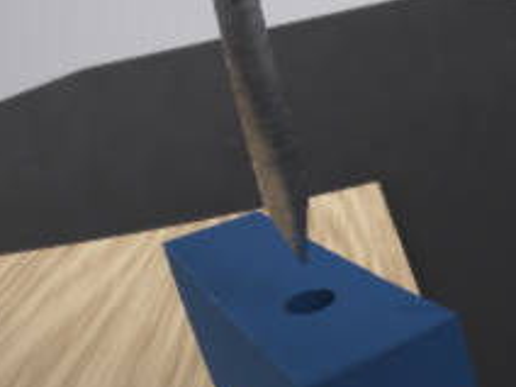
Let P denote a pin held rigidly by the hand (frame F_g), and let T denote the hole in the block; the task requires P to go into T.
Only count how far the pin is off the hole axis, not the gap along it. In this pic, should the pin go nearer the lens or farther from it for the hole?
Farther
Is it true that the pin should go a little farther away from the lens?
Yes
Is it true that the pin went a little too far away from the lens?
No
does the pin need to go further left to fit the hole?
yes
